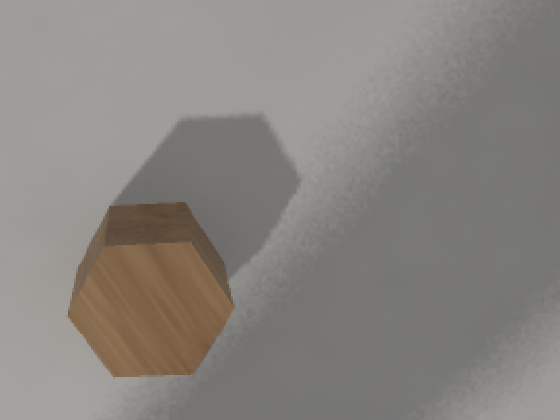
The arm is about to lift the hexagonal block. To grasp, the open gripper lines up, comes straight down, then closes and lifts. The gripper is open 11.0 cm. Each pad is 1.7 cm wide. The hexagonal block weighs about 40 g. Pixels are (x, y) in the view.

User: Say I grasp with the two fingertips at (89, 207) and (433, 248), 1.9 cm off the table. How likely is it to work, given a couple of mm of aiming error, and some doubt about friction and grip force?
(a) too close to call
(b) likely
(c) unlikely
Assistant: c
